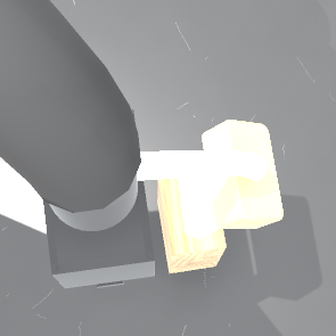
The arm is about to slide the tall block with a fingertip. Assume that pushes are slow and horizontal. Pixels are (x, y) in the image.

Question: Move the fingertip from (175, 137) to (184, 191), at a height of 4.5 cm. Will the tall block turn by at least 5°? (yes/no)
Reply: no
